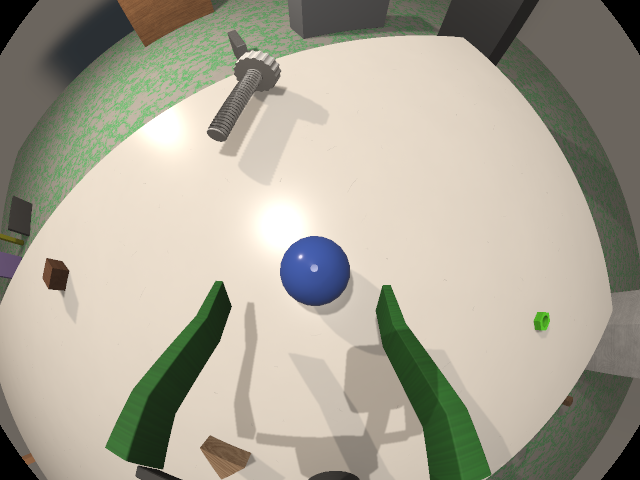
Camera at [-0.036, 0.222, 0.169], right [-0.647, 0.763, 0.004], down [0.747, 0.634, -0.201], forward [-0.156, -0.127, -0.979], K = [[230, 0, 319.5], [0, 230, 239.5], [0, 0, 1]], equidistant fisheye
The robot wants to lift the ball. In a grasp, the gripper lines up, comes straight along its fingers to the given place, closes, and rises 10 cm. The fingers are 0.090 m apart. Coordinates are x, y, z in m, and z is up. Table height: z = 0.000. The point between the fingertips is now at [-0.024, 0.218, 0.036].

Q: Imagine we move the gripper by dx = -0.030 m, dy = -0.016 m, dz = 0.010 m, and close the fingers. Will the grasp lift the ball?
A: No.

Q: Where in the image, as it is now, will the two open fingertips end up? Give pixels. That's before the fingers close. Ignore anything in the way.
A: [234, 237] and [393, 239]

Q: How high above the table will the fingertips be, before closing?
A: 0.047 m

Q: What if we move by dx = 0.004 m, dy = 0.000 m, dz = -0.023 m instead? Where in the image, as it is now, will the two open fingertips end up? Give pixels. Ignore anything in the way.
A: [236, 298] and [366, 302]

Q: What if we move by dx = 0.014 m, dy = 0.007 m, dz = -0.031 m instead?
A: [237, 313] and [362, 318]

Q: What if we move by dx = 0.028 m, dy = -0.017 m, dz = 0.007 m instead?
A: [179, 307] and [325, 319]

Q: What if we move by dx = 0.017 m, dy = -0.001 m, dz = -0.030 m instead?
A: [227, 308] and [351, 314]

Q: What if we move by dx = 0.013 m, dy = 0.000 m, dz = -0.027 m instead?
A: [230, 307] and [356, 311]

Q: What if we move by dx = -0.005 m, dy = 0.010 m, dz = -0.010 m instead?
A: [249, 299] and [391, 301]
